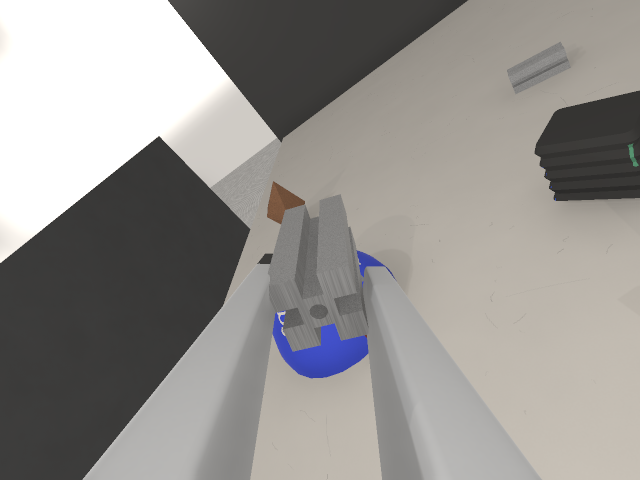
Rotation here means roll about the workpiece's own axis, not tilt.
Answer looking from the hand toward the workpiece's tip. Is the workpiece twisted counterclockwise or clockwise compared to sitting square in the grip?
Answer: counterclockwise

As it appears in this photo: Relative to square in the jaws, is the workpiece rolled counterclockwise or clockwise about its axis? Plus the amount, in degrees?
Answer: counterclockwise, 18 degrees

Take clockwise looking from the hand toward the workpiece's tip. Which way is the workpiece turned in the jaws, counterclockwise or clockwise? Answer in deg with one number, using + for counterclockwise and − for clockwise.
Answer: 18
